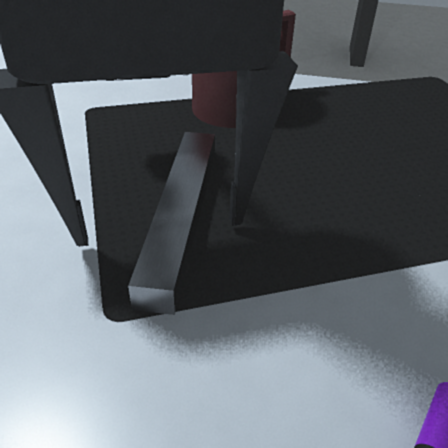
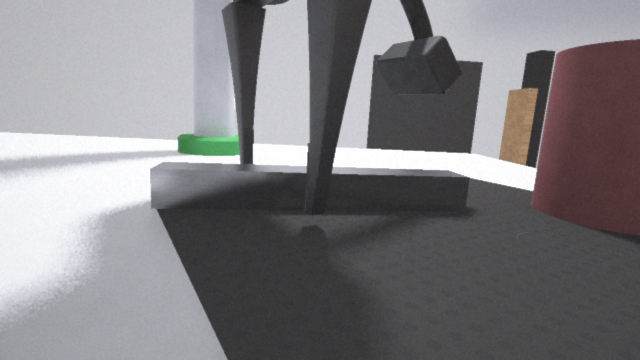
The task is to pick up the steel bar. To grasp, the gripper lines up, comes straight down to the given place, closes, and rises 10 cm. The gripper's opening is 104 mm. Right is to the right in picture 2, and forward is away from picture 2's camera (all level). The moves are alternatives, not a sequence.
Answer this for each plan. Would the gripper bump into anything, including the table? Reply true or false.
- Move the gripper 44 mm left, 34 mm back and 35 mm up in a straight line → false
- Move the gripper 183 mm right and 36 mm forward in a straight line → true
